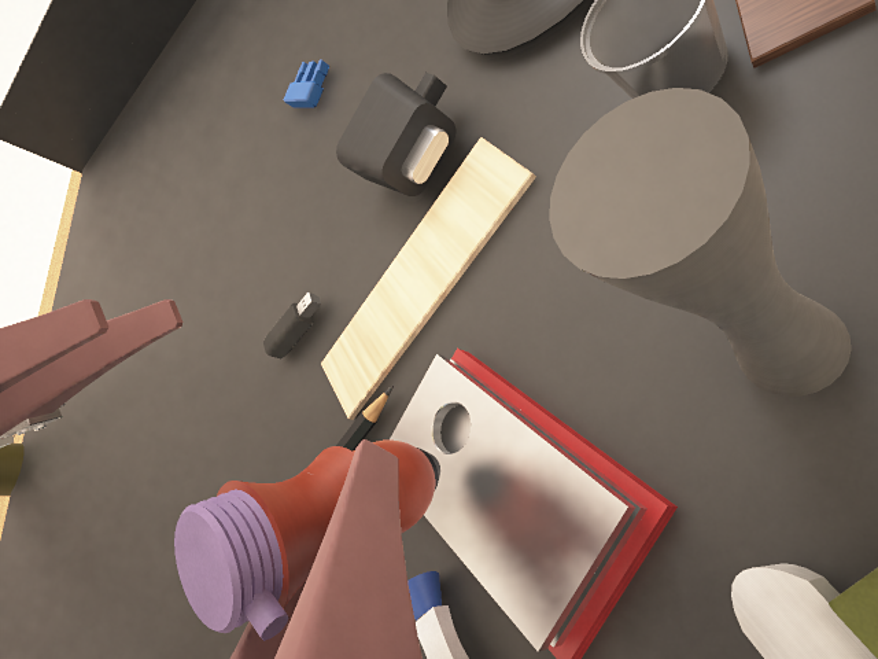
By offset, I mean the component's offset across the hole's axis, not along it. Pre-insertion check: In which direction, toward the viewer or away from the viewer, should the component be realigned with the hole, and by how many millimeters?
Away from the viewer, 5 mm
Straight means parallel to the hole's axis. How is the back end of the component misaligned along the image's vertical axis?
Tilted down
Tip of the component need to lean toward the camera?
Yes
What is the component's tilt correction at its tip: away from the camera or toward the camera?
The tip needs 3° toward the camera.
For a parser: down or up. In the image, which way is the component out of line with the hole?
down
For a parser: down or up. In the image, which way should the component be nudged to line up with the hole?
up
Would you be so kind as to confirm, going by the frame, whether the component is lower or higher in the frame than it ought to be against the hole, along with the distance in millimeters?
Lower, 14 mm
